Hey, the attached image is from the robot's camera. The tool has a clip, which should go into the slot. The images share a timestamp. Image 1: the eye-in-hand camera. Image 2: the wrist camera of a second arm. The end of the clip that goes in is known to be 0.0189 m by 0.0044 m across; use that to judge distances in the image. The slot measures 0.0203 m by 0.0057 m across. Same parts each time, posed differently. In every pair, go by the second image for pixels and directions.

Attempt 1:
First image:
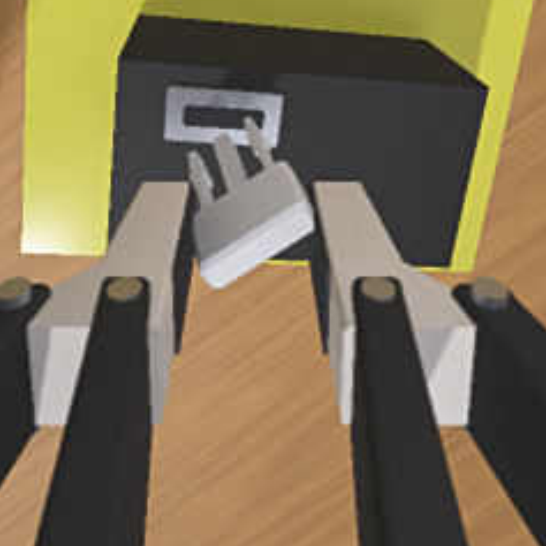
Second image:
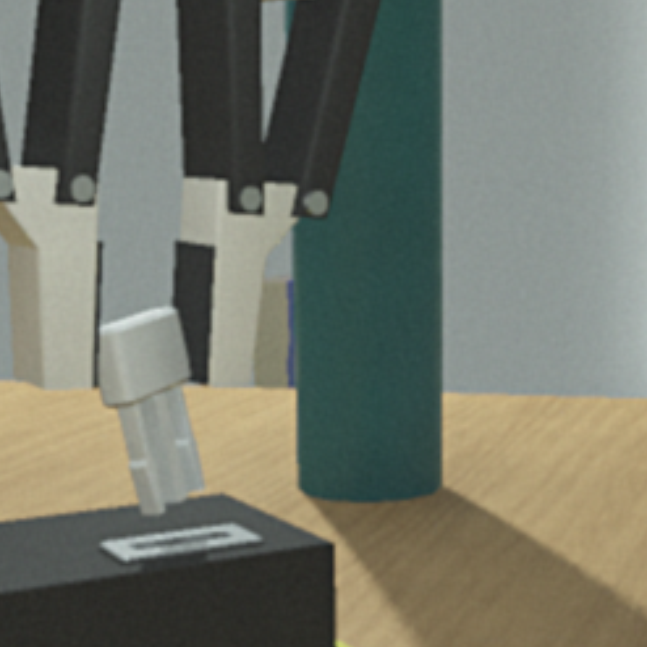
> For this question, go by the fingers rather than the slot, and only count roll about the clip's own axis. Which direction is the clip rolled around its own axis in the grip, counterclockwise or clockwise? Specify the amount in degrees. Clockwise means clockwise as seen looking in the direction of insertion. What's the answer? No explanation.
counterclockwise, 29°

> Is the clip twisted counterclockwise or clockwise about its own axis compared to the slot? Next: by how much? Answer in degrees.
counterclockwise, 36°

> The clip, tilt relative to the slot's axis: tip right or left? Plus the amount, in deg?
right, 10°

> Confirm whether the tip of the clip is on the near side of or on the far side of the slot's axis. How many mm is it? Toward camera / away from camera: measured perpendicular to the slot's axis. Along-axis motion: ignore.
far side, 2.6 mm

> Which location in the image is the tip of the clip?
x=174, y=501

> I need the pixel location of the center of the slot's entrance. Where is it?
x=181, y=540

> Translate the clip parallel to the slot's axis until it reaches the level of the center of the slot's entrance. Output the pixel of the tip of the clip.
x=176, y=537

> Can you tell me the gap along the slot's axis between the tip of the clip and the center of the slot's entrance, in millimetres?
7.2 mm

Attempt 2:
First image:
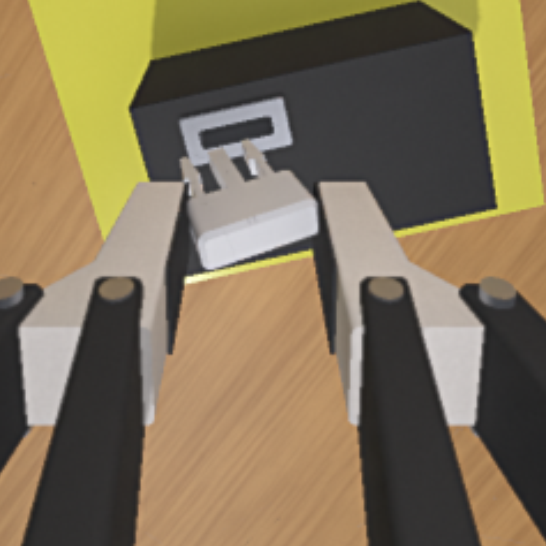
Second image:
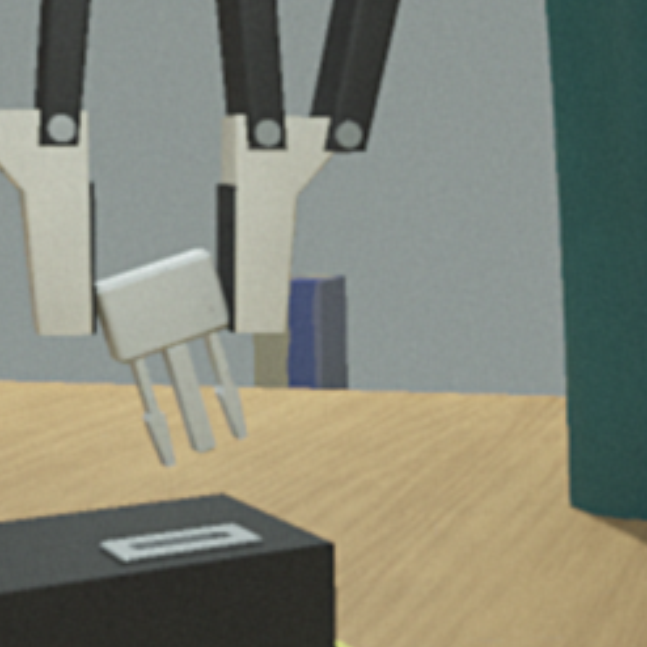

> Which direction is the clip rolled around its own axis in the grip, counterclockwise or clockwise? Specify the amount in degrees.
counterclockwise, 10°

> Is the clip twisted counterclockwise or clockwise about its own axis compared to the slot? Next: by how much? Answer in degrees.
clockwise, 3°

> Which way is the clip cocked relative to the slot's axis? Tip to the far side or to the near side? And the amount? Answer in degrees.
far side, 6°

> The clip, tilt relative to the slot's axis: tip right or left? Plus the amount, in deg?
right, 14°

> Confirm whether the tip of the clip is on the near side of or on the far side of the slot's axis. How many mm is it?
near side, 0.9 mm

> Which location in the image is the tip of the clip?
x=204, y=450

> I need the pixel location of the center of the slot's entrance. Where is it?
x=181, y=540

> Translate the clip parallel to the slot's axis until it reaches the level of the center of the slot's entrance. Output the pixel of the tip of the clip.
x=208, y=540

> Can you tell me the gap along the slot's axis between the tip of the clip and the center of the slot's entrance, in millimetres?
17.7 mm

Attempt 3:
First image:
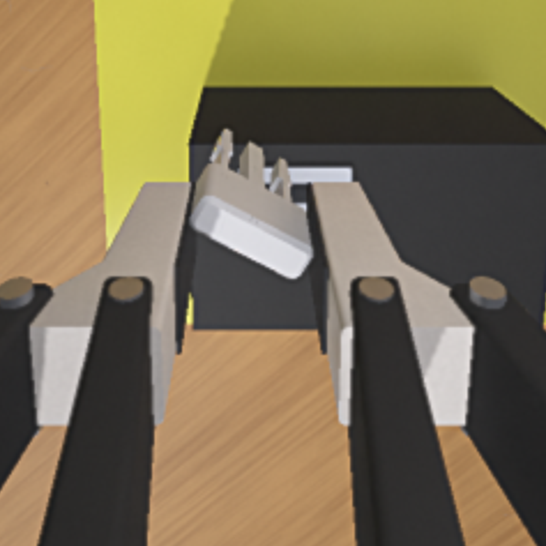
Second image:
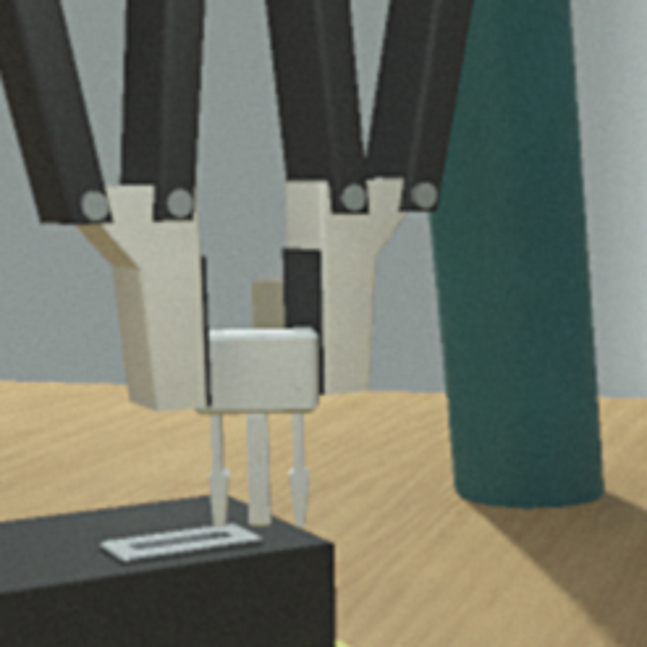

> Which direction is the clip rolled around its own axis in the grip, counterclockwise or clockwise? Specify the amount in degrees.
clockwise, 30°

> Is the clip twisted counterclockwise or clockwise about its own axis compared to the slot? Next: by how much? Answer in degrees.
clockwise, 30°

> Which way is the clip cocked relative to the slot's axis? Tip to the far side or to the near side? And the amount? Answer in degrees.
0°

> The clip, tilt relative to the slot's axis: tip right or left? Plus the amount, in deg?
0°

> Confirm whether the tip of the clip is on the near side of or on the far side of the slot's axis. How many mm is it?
near side, 8.0 mm

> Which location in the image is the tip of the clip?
x=260, y=524

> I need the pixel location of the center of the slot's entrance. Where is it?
x=181, y=540

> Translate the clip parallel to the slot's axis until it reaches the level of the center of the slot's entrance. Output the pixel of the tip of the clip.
x=261, y=547

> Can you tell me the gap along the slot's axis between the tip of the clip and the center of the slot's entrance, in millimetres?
4.5 mm

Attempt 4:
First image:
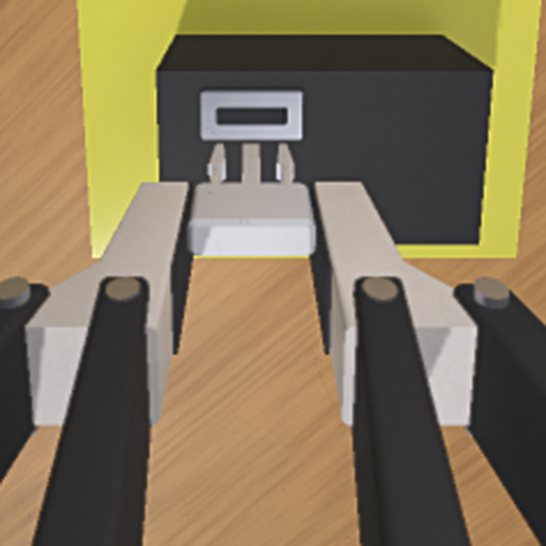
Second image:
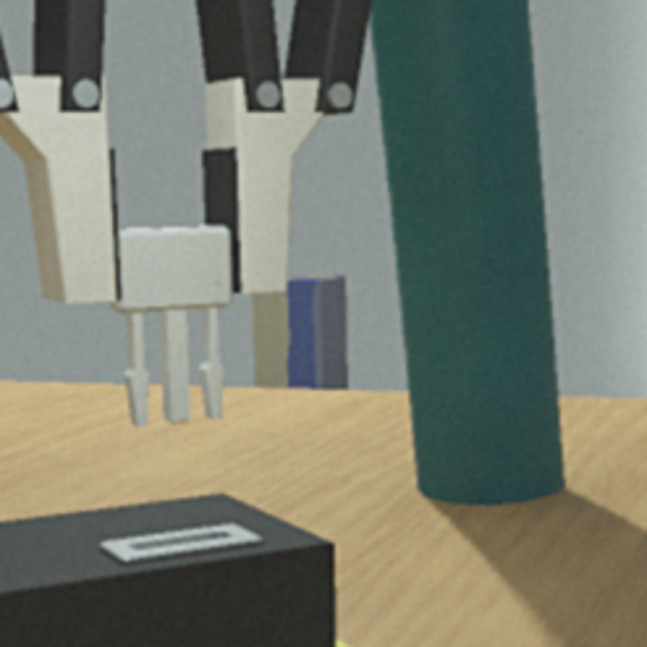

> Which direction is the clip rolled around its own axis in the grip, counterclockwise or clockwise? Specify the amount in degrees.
0°

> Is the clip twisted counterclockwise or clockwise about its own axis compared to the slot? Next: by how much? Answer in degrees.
0°

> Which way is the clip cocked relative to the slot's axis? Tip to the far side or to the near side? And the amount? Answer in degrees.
0°

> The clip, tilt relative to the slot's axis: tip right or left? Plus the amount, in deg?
0°

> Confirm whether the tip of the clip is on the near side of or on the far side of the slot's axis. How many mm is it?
far side, 0.1 mm

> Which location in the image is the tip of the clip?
x=176, y=421

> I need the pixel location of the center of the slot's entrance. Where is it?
x=181, y=540

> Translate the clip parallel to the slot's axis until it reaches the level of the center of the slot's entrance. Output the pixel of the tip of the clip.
x=182, y=540

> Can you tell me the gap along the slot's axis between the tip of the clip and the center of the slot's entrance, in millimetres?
23.2 mm

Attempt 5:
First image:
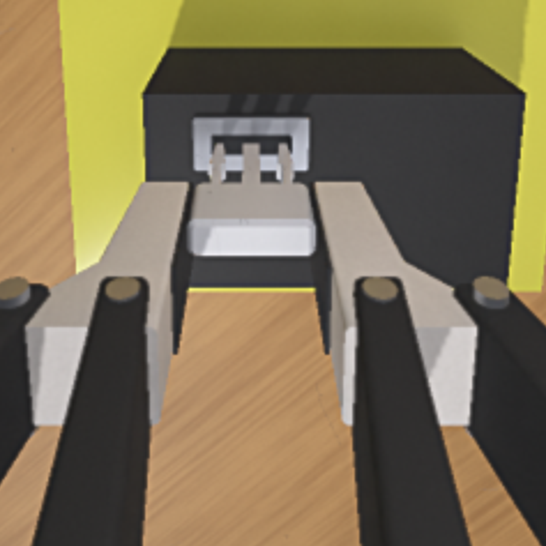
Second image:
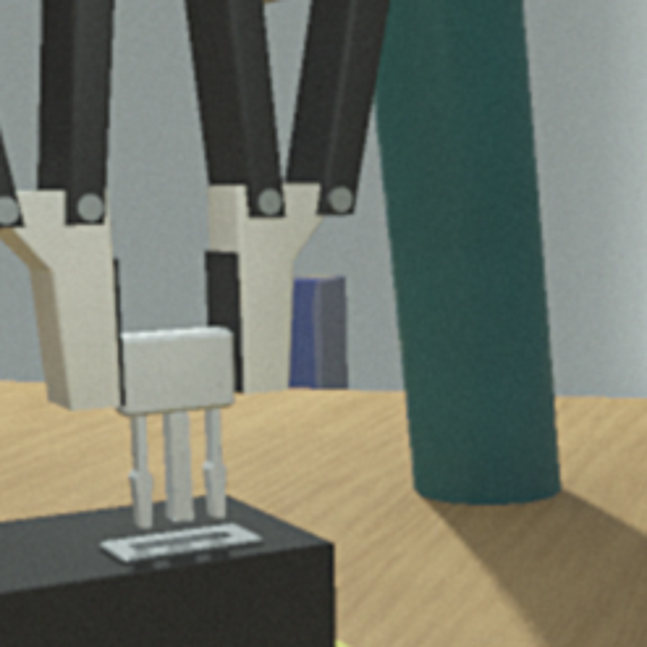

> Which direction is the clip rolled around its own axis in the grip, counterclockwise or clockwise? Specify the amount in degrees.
0°

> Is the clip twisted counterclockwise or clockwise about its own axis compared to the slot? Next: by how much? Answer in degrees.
0°

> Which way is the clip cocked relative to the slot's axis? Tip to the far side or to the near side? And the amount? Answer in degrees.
0°

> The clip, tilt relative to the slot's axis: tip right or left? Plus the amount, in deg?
0°

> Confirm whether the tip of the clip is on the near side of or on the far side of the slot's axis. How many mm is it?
0.0 mm

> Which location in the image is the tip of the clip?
x=180, y=520

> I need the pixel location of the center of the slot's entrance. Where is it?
x=181, y=540

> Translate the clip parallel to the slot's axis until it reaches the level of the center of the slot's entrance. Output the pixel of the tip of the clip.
x=181, y=540

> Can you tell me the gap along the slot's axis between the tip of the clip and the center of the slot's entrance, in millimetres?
4.0 mm
